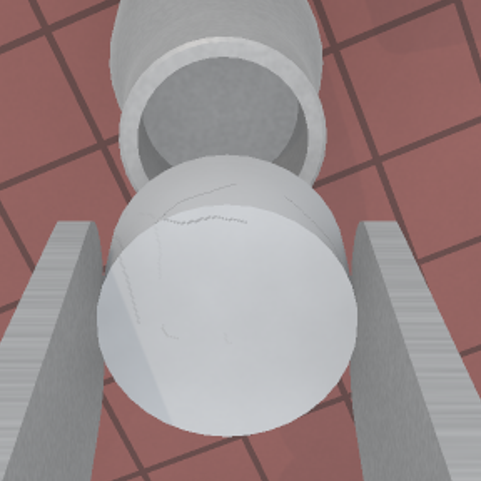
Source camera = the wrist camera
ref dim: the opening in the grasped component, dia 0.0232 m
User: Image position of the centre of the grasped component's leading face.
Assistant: [227, 265]
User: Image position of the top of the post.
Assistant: [223, 141]
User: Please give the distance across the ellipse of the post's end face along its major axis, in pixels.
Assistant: 200 px
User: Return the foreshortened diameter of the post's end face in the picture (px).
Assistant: 190 px
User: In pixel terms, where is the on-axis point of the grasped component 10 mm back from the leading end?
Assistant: [227, 305]
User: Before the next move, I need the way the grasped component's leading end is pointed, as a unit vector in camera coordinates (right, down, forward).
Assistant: [0.00, -0.45, 0.89]
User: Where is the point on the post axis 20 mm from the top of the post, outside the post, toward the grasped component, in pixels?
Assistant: [228, 208]
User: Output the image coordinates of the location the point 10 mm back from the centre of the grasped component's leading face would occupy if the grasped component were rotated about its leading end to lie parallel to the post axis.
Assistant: [230, 304]
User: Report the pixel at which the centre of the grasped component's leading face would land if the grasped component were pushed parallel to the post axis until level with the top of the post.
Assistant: [226, 260]
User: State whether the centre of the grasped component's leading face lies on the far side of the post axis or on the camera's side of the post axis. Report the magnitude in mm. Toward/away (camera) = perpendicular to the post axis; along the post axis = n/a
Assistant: Far side, 14.1 mm
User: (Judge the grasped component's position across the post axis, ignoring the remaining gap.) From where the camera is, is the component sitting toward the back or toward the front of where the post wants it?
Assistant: back
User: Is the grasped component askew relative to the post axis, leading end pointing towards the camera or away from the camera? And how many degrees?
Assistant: Towards, 1°
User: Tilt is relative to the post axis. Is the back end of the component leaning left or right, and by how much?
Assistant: Left, 2°
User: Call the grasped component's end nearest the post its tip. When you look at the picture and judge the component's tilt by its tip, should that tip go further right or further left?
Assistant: The tip should go further left.
